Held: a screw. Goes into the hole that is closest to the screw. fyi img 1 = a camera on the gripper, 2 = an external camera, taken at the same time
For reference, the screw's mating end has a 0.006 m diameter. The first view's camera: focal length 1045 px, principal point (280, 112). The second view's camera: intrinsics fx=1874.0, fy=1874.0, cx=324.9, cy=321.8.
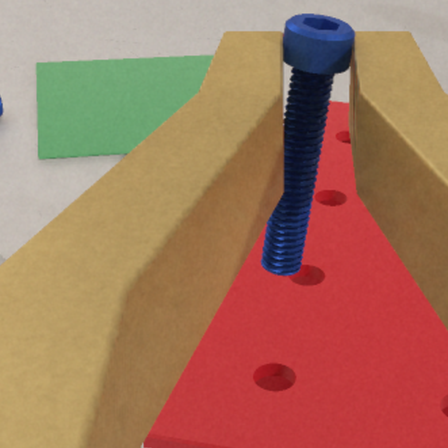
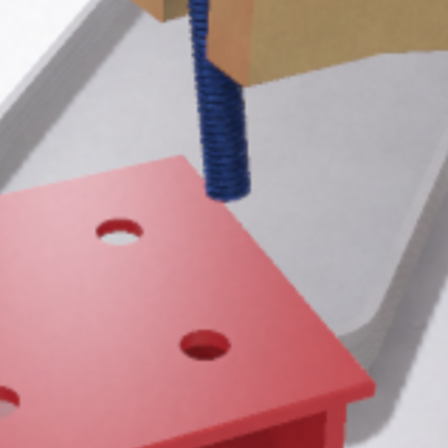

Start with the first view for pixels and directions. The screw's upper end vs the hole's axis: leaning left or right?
Right
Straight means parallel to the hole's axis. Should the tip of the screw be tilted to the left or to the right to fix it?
The tip should be tilted to the right.
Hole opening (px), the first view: (274, 377)
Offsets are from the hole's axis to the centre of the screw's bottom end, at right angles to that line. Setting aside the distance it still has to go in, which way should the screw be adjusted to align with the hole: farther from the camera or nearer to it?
Farther
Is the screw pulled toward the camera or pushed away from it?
pulled
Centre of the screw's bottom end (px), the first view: (280, 265)
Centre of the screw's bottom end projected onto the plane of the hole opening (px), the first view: (274, 390)
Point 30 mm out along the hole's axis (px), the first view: (282, 209)
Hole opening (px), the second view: (204, 345)
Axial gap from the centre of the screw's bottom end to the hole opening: 22.7 mm
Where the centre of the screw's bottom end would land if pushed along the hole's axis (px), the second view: (224, 336)
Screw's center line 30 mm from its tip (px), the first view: (313, 72)
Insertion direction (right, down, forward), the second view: [-0.05, 0.80, 0.60]
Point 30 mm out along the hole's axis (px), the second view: (207, 148)
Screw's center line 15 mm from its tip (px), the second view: (219, 82)
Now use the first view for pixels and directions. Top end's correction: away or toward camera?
toward
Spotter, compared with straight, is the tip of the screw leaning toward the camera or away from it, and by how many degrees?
Toward the camera, 2°
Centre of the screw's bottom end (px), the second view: (228, 191)
